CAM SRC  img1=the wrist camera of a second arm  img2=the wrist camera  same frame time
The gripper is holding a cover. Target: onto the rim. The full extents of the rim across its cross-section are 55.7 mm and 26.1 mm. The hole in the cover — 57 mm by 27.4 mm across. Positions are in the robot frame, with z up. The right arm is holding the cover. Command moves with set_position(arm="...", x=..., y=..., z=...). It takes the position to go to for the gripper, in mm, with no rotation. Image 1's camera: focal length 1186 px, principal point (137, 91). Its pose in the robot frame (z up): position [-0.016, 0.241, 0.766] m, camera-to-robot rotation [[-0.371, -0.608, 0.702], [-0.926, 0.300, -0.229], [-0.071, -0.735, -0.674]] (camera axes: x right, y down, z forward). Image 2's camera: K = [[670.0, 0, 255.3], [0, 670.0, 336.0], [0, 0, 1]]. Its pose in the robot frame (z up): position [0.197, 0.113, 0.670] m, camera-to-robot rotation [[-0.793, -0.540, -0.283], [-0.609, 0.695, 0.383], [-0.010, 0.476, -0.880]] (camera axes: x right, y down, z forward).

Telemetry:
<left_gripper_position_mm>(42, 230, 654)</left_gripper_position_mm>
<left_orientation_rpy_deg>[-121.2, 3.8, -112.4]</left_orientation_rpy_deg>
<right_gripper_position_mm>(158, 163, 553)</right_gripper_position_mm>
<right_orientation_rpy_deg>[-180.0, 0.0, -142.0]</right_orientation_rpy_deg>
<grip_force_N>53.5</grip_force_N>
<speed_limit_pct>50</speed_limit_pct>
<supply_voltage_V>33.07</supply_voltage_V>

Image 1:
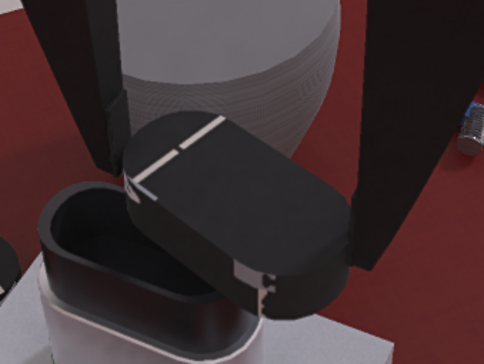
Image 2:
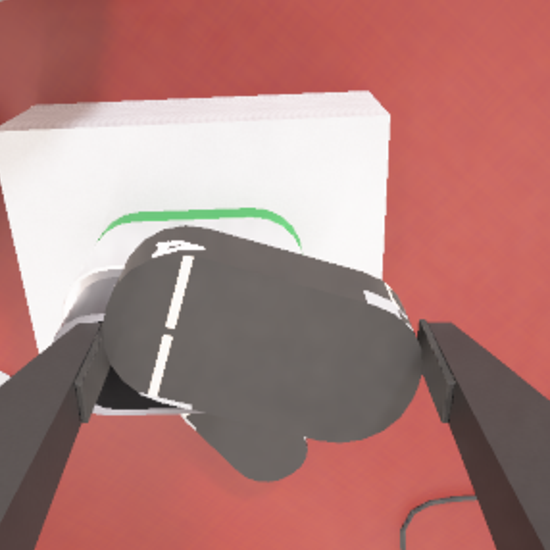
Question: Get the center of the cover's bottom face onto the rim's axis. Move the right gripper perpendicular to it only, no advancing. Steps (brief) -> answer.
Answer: Now at (158, 163, 553)
Move by (8, 21, 0)
x: 158 + 8 = 166
y: 163 + 21 = 184
z: 553 + 0 = 553
Answer: set_position(arm="right", x=166, y=184, z=553)
